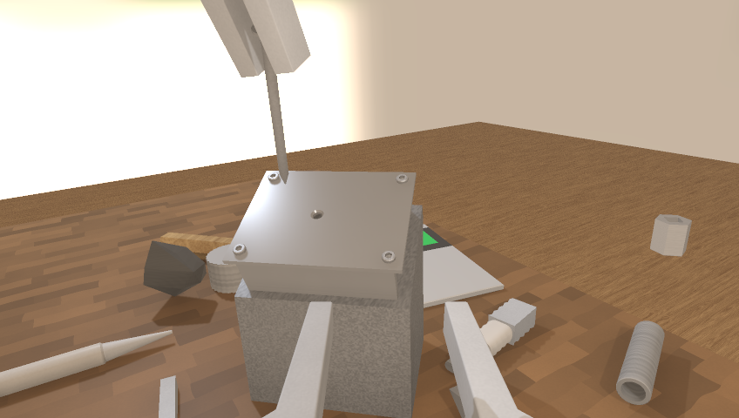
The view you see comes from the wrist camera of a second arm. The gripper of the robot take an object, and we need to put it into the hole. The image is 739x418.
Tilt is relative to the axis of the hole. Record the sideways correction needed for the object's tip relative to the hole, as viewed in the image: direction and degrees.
Right, 8°
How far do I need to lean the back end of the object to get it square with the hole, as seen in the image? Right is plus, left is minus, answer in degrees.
-8°
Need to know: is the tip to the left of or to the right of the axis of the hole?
left
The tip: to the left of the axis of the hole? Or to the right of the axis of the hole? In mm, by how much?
left, 8.7 mm
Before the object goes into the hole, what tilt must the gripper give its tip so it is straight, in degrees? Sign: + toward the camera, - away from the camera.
+7°
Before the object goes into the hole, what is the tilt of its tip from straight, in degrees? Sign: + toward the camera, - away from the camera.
-7°
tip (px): [285, 183]
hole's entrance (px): [317, 214]
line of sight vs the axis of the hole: 47 deg
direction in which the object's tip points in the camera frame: [-0.04, 0.67, 0.74]
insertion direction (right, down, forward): [0.12, 0.71, 0.69]
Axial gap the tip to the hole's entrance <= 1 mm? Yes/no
no
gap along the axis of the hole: 19.1 mm
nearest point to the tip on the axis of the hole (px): [307, 180]
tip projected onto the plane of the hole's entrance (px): [296, 217]
